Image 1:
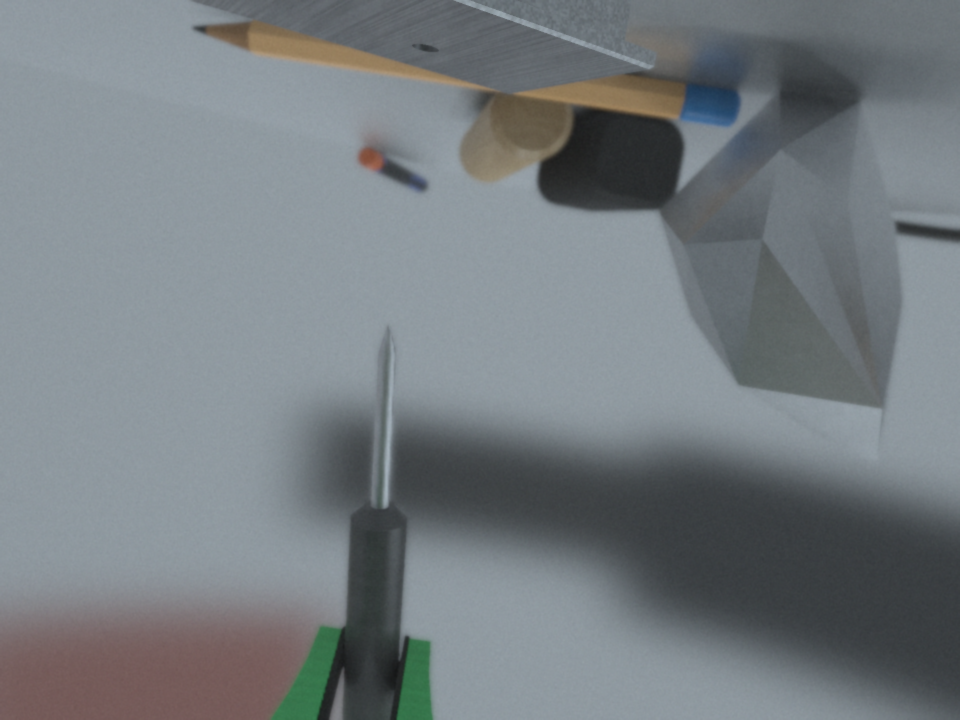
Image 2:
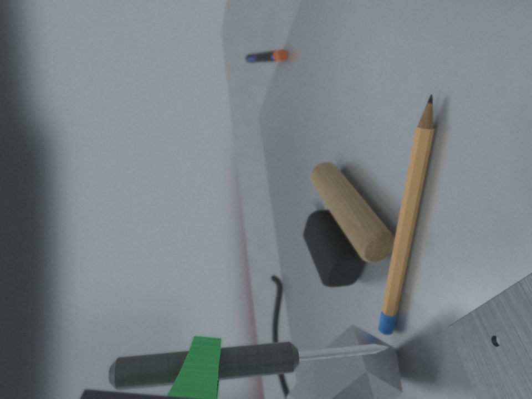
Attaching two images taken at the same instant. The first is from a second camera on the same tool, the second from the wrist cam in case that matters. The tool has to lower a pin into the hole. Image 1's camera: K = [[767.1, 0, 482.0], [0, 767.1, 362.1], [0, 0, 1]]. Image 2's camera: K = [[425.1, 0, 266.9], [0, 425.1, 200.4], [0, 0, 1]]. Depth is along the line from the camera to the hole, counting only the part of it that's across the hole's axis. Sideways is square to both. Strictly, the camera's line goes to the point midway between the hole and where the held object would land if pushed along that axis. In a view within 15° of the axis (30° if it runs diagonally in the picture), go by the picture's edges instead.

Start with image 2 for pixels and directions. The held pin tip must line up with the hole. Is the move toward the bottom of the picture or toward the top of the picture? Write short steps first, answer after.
Leading end at (387, 347), hole at (495, 341)
Gap along the axis ≈ 36.1 mm
Pushed straight in, it lands at (487, 333)
Its miss has a component of 8.8 px toward the top of the picture
Scale that way ≈ 3.43 px/mm
Offset = 8.8 / 3.43 = 2.6 mm
Final answer: Down

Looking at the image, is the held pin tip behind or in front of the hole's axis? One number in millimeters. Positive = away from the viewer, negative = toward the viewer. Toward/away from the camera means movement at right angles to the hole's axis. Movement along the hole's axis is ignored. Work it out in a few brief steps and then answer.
Image 2: leading end at (387, 347), hole at (495, 341)
Image 1: leading end at (388, 324), hole at (425, 48)
Let g be the gap along the axis, d the offset away from image 2's camera, and s the offset downward in image 2
s ≈ -2.6 mm
In image 2 it looks 28.8 mm out along the axis: 0.76 g + 0.65 d + 0.01 s = 28.8
In image 1 it looks 0.3 mm across the axis (right is positive): 0.8 d + 0.6 s = 0.3
Solving: g = 35.9 mm, d = 2.3 mm
Final answer: 2.3

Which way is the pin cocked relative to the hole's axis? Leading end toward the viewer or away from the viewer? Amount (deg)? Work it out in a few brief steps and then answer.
Leading end at (387, 347)
50 mm back along its center line: (219, 363)
If it were straight, that would be at (221, 370)
The difference has a component of 3.4 px away from the viewer
At about 0.5 px/mm, that's 3.4 / 0.5 = 6.8 mm
Its back end leans asin(6.8 / 50) = 8° that way, so its leading end points toward the viewer
Final answer: 8° toward

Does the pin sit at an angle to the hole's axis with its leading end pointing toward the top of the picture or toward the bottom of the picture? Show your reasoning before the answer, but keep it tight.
Leading end at (387, 347)
50 mm back along its center line: (219, 363)
If it were straight, that would be at (221, 370)
The difference has a component of 7.5 px toward the top of the picture
At about 3.87 px/mm, that's 7.5 / 3.87 = 1.9 mm
Its back end leans asin(1.9 / 50) = 2° that way, so its leading end points toward the bottom of the picture
Final answer: Down

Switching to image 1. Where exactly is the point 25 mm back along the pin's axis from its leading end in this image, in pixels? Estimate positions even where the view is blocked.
(380, 489)

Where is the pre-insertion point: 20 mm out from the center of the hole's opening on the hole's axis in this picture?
(403, 205)

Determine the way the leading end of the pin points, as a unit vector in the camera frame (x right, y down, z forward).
[0.08, -0.96, -0.26]

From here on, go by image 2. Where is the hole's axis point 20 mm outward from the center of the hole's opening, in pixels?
(440, 349)

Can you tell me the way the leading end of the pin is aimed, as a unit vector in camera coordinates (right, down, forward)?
[0.99, -0.05, 0.12]

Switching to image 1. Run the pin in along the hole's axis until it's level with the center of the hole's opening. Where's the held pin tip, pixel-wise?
(426, 54)

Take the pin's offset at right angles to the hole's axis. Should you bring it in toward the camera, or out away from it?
In toward the camera

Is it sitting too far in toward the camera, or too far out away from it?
Too far out away from it
